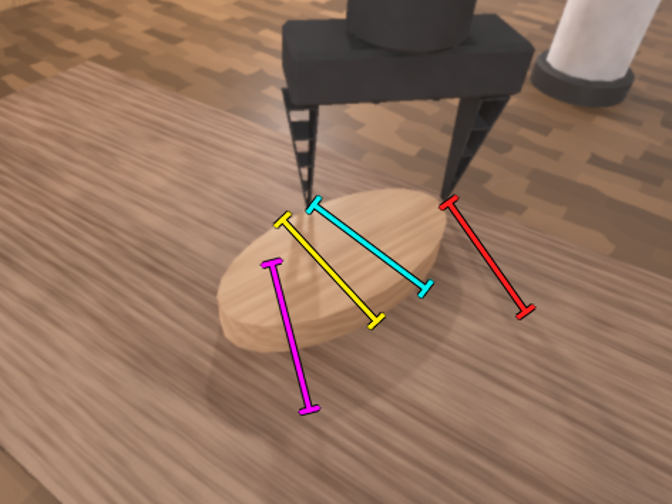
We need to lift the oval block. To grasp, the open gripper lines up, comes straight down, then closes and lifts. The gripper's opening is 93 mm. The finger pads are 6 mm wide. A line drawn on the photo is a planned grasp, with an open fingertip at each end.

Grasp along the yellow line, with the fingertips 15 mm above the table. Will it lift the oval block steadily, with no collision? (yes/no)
yes
